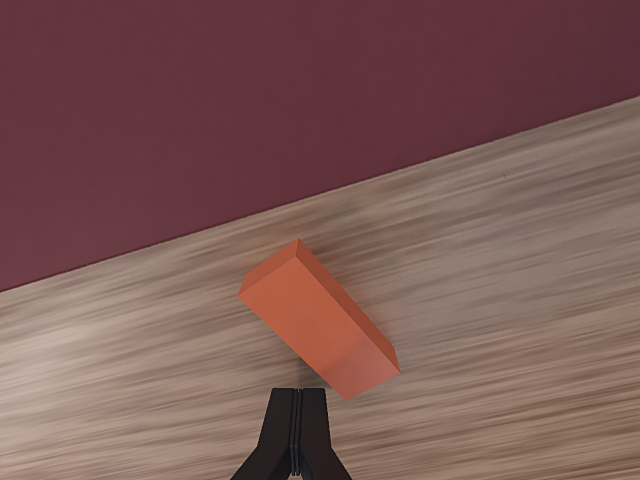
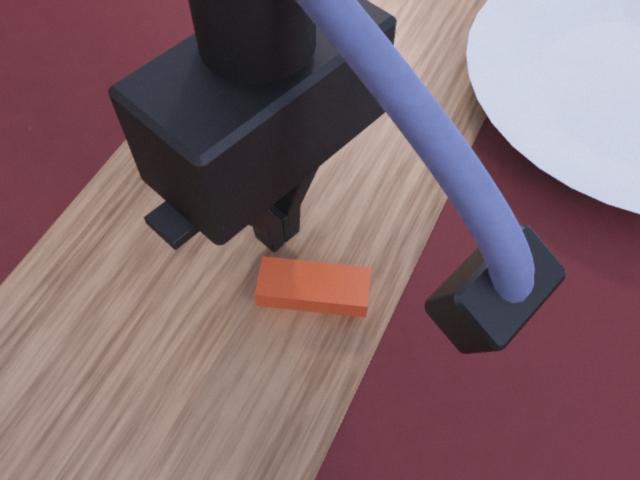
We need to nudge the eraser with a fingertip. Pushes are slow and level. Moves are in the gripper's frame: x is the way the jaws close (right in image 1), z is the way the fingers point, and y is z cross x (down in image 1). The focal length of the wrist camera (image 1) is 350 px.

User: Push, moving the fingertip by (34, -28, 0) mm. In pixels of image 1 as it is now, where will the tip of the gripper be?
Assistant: (390, 349)

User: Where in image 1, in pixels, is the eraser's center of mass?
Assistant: (323, 324)

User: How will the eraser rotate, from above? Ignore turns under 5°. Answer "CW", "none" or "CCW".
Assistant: CCW
